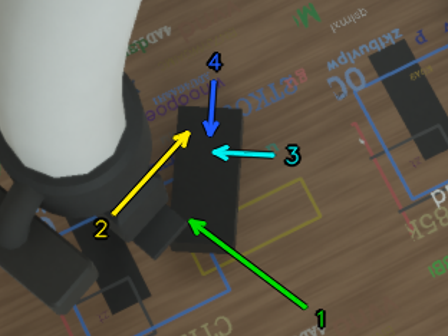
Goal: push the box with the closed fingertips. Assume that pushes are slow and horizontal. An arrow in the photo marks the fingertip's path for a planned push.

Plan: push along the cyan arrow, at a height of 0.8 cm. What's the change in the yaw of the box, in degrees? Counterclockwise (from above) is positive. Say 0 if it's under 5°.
33
